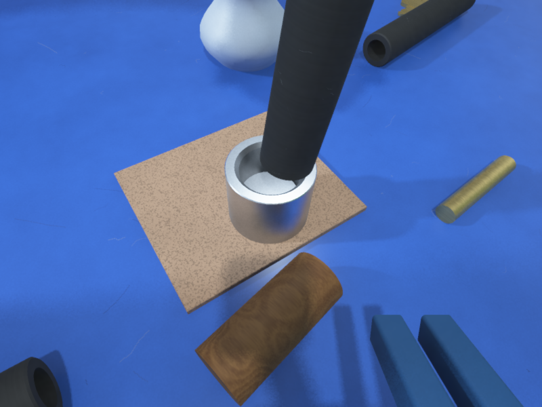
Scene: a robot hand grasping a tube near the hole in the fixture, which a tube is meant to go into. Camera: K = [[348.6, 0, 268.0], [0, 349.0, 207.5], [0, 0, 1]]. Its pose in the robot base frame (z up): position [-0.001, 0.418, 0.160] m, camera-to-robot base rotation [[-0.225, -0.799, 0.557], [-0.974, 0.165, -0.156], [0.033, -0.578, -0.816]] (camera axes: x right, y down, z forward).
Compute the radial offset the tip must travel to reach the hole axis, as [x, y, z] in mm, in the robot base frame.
[-1.6, 8.1, 0.0]

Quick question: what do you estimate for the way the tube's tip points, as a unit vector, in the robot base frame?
[0.02, 0.10, -0.99]

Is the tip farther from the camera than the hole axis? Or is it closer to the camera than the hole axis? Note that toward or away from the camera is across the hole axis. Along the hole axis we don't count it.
Farther

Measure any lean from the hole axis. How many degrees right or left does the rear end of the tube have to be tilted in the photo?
6° left.

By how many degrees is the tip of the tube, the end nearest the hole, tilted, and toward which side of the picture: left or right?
6° to the left

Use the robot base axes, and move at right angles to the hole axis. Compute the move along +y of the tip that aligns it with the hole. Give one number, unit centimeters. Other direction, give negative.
0.8

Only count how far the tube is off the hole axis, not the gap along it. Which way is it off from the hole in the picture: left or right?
Right

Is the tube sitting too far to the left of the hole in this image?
No

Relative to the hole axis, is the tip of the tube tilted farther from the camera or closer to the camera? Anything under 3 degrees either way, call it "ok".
ok
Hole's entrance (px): (270, 166)
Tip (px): (287, 159)
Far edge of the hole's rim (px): (273, 143)
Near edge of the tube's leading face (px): (285, 180)
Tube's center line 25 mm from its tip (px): (298, 117)
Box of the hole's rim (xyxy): [238, 143, 303, 191]
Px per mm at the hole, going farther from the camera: 1.6
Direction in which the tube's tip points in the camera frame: [-0.14, 0.57, 0.81]
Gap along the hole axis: 0.2 cm
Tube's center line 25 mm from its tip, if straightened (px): (291, 117)
